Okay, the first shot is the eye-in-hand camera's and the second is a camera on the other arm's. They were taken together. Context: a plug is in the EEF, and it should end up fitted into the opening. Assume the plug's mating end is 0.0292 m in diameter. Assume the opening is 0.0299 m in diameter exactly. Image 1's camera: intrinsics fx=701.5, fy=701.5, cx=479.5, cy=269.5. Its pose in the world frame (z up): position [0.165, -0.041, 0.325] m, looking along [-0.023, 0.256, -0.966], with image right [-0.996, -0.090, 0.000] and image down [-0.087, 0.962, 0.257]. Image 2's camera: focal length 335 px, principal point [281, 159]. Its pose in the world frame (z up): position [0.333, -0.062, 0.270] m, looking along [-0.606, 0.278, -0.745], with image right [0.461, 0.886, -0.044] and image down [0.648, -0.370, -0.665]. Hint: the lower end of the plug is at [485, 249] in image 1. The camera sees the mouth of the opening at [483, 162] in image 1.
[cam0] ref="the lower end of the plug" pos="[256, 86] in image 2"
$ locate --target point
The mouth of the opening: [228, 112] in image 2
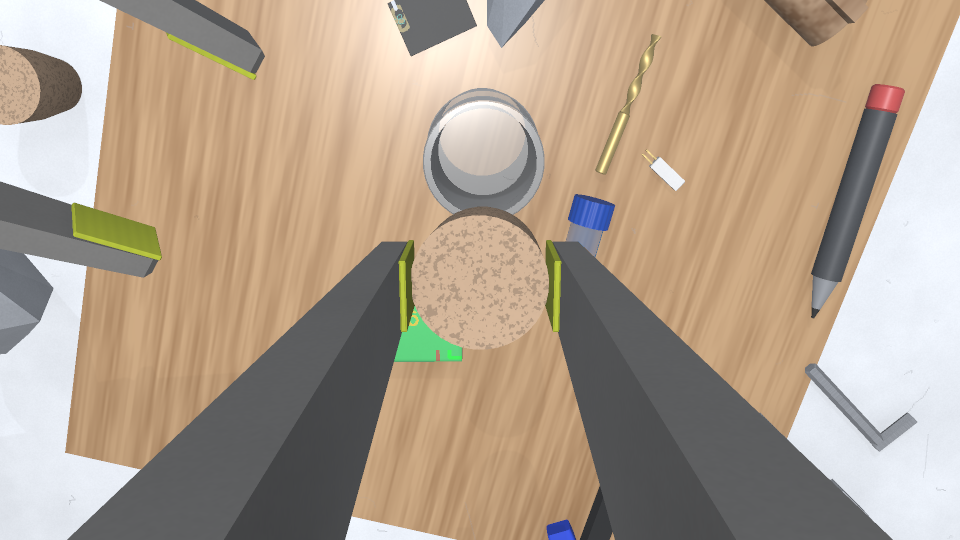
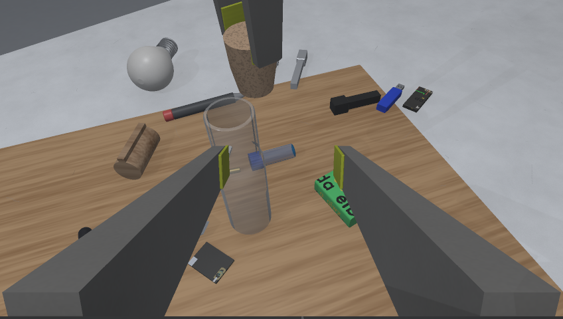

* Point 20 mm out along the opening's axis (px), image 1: [484, 171]
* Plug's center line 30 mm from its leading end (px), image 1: [480, 276]
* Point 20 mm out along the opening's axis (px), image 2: [223, 87]
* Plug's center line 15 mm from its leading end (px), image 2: [253, 67]
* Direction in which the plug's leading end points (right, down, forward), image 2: [0.04, 0.63, 0.78]
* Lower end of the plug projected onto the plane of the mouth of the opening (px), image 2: [257, 100]
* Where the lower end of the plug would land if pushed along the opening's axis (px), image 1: [485, 240]
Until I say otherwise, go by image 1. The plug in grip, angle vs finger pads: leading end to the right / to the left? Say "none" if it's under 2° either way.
Right
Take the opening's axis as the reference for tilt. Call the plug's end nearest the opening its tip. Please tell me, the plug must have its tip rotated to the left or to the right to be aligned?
To the left.
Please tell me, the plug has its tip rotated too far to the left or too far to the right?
Too far to the right.
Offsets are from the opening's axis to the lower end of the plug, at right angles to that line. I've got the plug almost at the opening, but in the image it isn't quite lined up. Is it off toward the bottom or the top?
bottom
